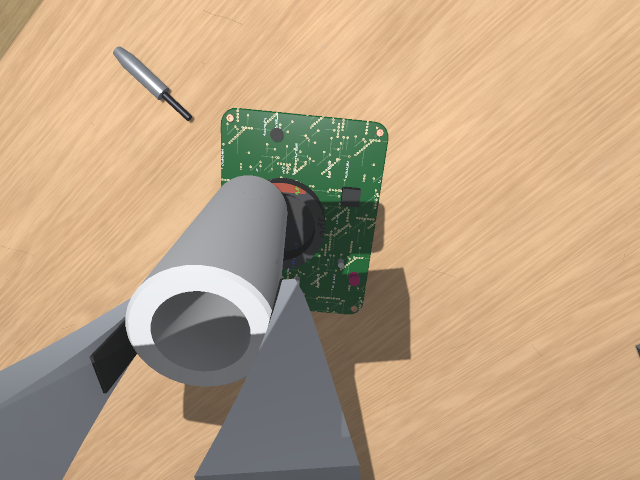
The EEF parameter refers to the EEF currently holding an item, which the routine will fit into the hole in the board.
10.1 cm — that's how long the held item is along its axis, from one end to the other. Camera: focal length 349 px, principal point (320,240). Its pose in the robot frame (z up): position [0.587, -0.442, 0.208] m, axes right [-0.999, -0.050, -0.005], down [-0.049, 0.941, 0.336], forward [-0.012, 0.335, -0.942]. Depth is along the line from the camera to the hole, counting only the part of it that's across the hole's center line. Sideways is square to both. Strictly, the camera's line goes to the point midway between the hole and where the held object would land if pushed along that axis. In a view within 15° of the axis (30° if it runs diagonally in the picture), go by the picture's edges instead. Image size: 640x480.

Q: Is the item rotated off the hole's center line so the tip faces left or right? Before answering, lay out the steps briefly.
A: Tip at (250,211)
50 mm back along its center line: (234,251)
If it were straight, that would be at (225,245)
The difference has a component of 10.6 px right
At about 2.61 px/mm, that's 10.6 / 2.61 = 4.1 mm
Its tail end leans asin(4.1 / 50) = 5° that way, so its tip points left
Answer: Left
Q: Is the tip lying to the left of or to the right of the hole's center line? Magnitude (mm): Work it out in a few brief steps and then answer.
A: Tip at (250,211), hole at (279,227)
Gap along the axis ≈ 6.7 mm
Pushed straight in, it lands at (252,208)
Its miss has a component of 32.9 px left
Scale that way ≈ 1.85 px/mm
Offset = 32.9 / 1.85 = 17.8 mm
Answer: 17.8 mm left
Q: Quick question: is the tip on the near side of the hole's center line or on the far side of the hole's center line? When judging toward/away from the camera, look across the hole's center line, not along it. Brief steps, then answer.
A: Tip at (250,211), hole at (279,227)
Gap along the axis ≈ 6.7 mm
Pushed straight in, it lands at (252,208)
Its miss has a component of 4.2 px to the near side
Scale that way ≈ 1.73 px/mm
Offset = 4.2 / 1.73 = 2.4 mm
Answer: Near side
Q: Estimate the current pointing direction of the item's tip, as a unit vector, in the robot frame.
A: [0.06, -0.05, -1.00]
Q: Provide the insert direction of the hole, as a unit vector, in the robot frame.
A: [0.00, 0.00, -1.00]
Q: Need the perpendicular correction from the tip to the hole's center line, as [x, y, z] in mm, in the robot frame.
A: [-14.8, 10.2, 0.0]
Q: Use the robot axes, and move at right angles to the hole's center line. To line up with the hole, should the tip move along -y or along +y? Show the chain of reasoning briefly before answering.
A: Move right ≈ 17.8 mm, along [-0.89, 0.45, 0.00]
Move to the far side ≈ 2.4 mm, along [0.45, 0.89, 0.00]
y: 17.8 × 0.45 + 2.4 × 0.89 = 10.1 mm
Answer: +y
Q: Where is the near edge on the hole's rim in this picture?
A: (296,197)
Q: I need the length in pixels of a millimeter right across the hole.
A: 1.8
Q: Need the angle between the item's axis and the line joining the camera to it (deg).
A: 20
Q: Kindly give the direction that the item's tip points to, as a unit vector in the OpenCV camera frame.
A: [-0.06, -0.39, 0.92]
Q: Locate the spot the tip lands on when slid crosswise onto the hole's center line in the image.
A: (278,231)
